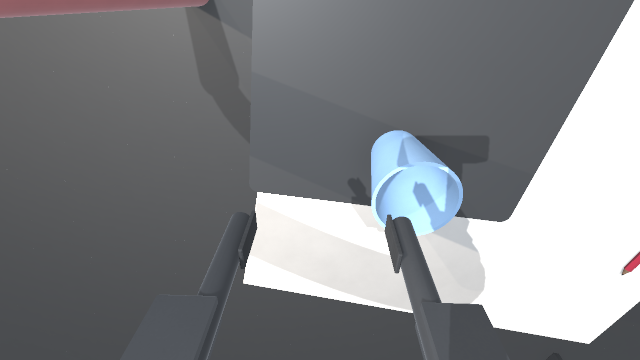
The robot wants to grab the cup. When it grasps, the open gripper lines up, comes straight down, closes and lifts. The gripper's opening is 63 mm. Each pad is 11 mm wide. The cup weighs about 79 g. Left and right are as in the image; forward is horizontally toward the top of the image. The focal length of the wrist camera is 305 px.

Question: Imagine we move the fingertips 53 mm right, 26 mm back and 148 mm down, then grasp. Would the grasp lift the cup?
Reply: No

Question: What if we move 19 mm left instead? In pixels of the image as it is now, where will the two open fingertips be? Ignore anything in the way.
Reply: [218, 218] and [347, 222]

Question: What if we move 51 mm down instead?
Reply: [272, 169] and [372, 171]

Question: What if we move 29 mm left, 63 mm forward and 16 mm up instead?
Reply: [142, 99] and [328, 103]

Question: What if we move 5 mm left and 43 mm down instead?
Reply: [262, 175] and [365, 177]

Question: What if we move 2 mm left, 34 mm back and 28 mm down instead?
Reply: [268, 234] and [368, 237]

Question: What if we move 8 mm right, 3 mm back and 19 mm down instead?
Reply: [278, 202] and [393, 205]

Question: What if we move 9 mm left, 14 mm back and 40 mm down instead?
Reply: [257, 196] and [358, 199]

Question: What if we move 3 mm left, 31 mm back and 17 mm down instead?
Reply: [262, 242] and [369, 245]
